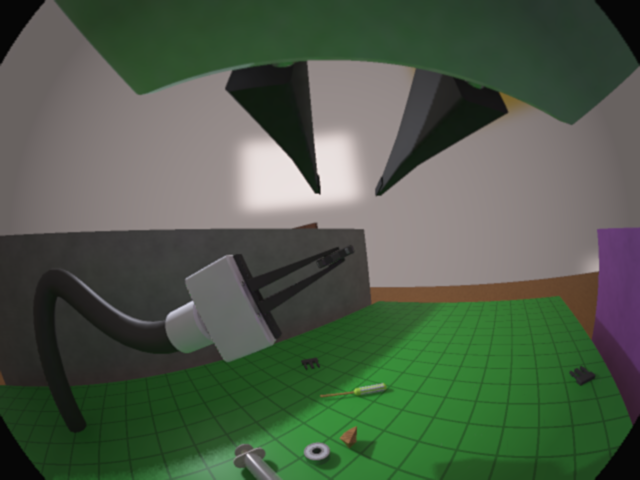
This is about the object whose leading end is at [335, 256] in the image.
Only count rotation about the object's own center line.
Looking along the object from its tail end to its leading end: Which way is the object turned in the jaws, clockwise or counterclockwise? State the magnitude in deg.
Counterclockwise, 2.1°
